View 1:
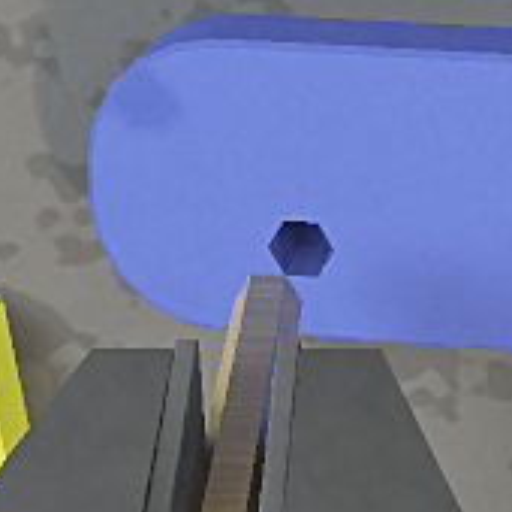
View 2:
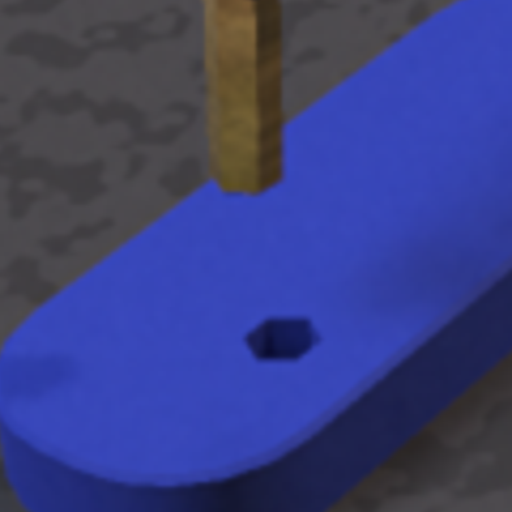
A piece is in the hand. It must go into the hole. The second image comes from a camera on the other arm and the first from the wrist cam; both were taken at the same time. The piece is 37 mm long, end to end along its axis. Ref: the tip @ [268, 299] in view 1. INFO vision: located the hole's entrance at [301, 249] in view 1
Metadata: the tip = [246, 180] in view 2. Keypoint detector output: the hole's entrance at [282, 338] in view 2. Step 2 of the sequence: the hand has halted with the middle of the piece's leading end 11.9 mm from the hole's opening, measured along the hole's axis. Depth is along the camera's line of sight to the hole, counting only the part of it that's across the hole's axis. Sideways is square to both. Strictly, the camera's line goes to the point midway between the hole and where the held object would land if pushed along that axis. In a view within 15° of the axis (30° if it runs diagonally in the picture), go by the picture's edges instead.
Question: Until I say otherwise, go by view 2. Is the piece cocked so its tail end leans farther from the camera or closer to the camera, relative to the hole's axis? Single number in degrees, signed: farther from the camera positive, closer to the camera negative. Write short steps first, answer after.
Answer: If it were straight, the piece would be seen about 55° from end-on
It's seen about 61° from end-on
Its tail end leans 61 - 55 = 6° farther from the camera, so its tip points closer to the camera
So: 6

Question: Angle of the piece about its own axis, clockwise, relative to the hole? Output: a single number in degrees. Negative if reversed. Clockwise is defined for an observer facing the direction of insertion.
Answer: 0

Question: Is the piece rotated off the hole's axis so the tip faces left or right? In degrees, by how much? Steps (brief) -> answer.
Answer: Tip at [246, 180]
10 mm back along its center line: [242, 37]
If it were straight, that would be at [229, 47]
The difference has a component of 15.1 px right
At about 16.48 px/mm, that's 15.1 / 16.48 = 0.9 mm
Its tail end leans asin(0.9 / 10) = 5° that way, so its tip points left
So: Left, 5°

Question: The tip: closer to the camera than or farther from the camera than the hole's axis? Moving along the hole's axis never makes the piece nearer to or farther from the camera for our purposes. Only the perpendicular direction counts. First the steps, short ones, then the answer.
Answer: View 2: tip at [246, 180], hole at [282, 338]
View 1: tip at [268, 299], hole at [301, 249]
Let g be the gap along the axis, d the offset away from view 2's camera, and s the offset to the right in view 2
s ≈ -1.0 mm
In view 2 it looks 10.1 mm out along the axis: 0.79 g + 0.61 d = 10.1
In view 1 it looks 4.1 mm out along the axis: 0.45 g - 0.83 d + 0.32 s = 4.1
Solving: g = 11.9 mm, d = 1.1 mm
So: Farther

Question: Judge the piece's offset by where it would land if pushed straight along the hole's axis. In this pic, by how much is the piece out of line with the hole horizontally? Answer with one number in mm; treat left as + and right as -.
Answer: +1.0 mm

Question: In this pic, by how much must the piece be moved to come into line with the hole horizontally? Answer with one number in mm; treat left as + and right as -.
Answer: -1.0 mm
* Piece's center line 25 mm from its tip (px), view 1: [234, 491]
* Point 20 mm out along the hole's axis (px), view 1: [241, 374]
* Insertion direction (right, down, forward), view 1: [0.11, -0.30, 0.95]
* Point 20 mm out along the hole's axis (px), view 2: [249, 80]
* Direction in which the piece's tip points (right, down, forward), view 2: [-0.03, 0.86, 0.50]
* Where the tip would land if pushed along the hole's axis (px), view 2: [266, 330]
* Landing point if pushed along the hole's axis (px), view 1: [302, 231]
